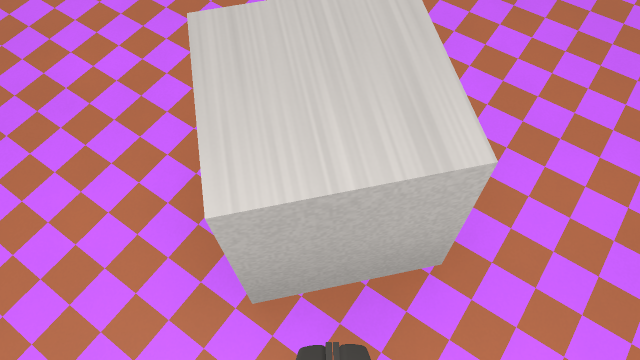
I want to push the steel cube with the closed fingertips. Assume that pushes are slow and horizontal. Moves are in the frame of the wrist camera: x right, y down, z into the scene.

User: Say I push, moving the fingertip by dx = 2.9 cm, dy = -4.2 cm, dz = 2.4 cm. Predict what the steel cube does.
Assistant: It slides, and turns counterclockwise by about 30° (seen from above).

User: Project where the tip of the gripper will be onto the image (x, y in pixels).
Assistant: (432, 177)
